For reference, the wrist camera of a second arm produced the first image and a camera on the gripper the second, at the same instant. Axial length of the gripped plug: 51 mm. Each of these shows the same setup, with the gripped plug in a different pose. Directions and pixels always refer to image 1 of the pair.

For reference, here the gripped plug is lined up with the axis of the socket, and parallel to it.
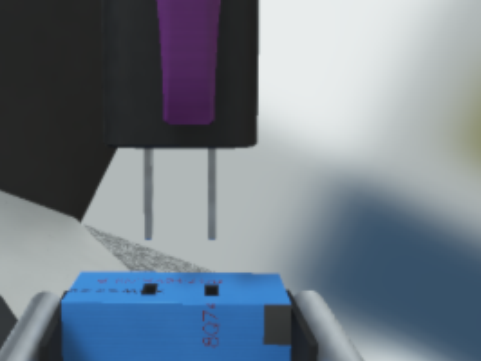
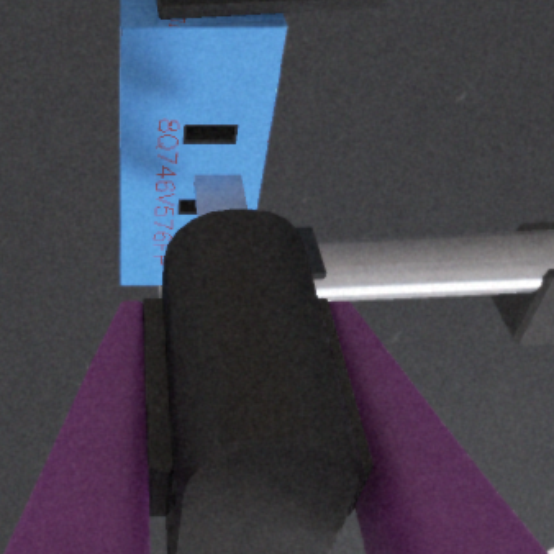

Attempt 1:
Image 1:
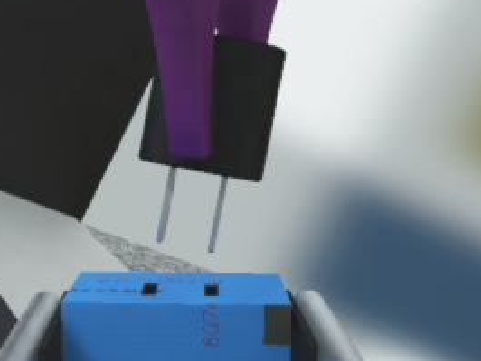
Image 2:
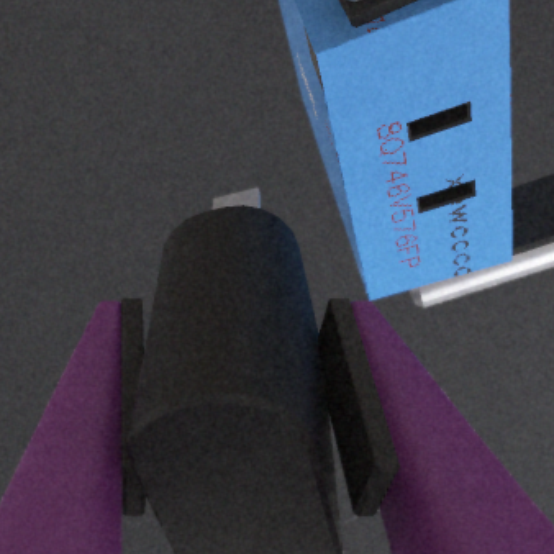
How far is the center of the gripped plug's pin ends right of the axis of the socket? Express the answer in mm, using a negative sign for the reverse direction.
+1
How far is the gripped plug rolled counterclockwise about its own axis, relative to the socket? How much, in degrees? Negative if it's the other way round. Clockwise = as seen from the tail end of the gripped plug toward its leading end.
-3
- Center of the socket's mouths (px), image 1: (180,289)
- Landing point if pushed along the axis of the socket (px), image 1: (185,256)

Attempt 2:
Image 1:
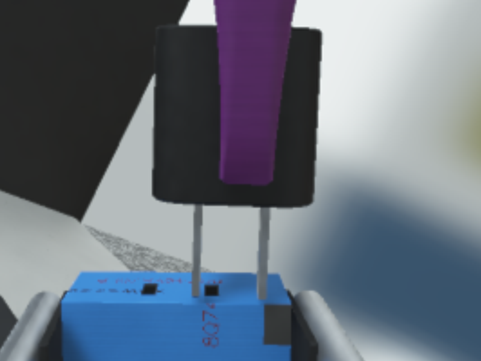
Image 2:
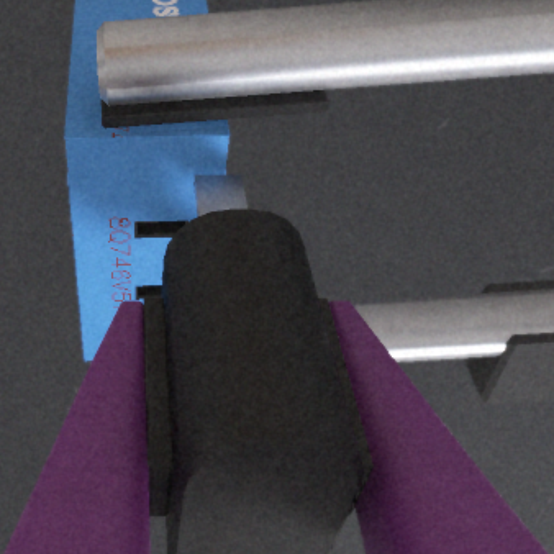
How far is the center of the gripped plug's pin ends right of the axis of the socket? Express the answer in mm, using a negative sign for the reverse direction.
+10
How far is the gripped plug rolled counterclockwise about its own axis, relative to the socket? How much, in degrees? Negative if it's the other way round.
-1
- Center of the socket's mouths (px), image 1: (180,289)
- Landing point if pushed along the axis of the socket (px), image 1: (228,301)

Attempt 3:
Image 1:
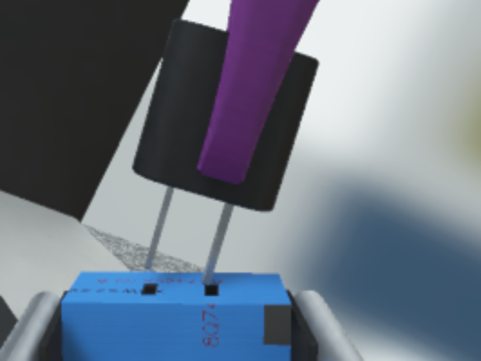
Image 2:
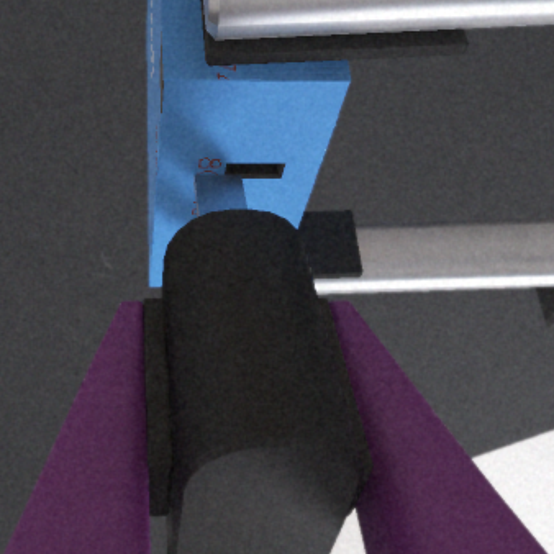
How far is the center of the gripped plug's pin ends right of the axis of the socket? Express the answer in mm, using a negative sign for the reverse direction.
-1
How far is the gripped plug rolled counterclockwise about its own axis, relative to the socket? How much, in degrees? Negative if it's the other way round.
0
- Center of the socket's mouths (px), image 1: (180,289)
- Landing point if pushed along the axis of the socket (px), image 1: (177,282)

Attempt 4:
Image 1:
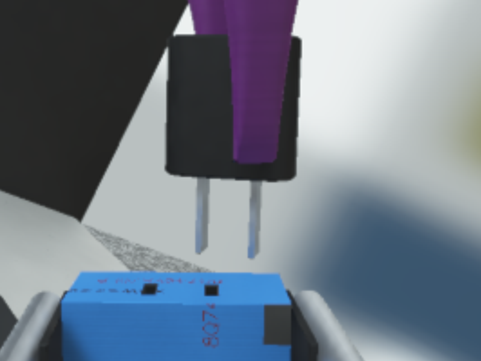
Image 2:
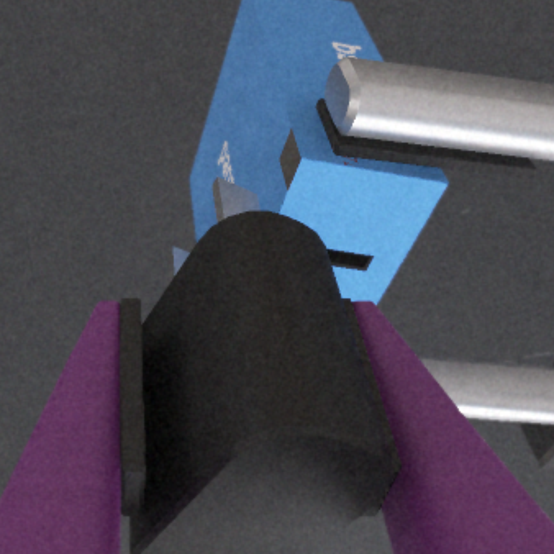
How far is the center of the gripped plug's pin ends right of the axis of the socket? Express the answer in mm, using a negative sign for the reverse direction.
+10
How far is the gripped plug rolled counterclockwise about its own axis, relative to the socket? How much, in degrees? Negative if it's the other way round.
-15
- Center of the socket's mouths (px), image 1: (180,289)
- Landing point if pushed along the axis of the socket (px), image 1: (227,261)
